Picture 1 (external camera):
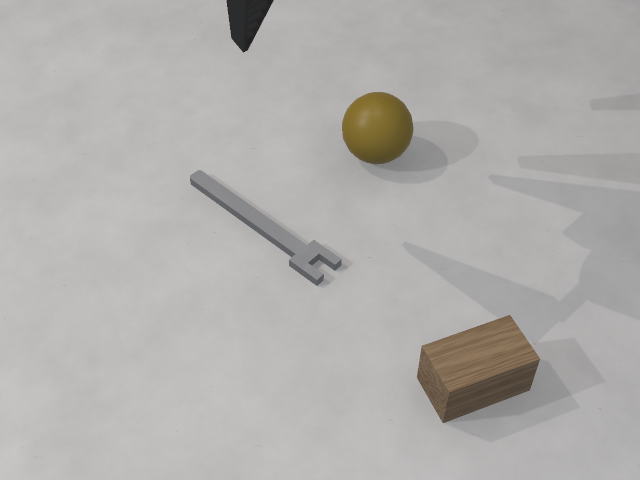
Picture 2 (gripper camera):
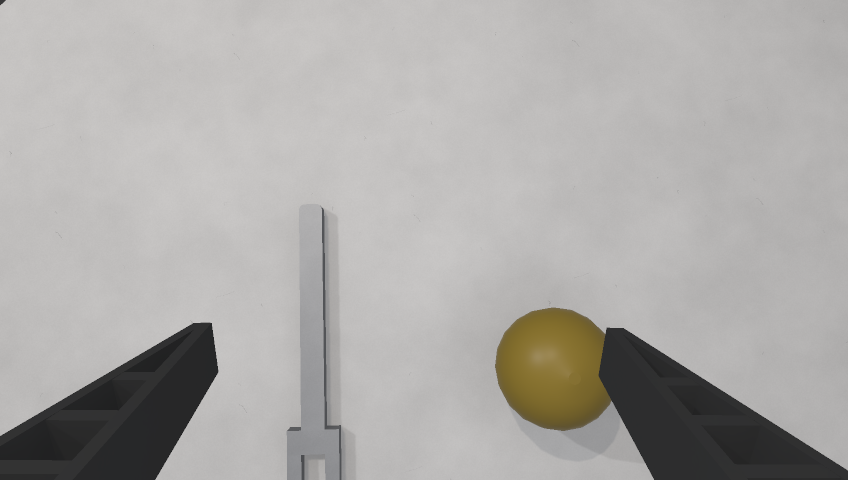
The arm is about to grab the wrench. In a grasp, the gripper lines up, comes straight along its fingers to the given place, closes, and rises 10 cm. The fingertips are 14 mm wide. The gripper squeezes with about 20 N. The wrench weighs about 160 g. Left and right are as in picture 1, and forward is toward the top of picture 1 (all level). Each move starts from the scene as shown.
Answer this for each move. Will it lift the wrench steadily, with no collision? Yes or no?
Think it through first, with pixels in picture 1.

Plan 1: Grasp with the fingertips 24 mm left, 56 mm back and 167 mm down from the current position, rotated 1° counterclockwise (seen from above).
Open fingertips: [221, 251] and [304, 191]
Their height above the table: 9 mm
Way in: clear.
The fingers overlap it by 2 mm from their tips.
Width at the pads: 13 mm
Once gripped, the pads press on it head-on.
Weight: about 160 g
Center of mass: [265, 226]
The pads can hold that.
Answer: Yes

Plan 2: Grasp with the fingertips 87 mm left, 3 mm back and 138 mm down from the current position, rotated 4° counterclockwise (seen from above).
Open fingertips: [149, 181] and [231, 124]
Their height above the table: 38 mm
Way in: clear.
Between the pads: nothing. They close 64 mm to the side of it.
Answer: No

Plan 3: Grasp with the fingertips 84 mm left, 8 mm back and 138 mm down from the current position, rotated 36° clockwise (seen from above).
Open fingertips: [138, 160] and [251, 150]
Their height above the table: 39 mm
Way in: clear.
Between the pads: nothing. They close 30 mm short of it.
Answer: No
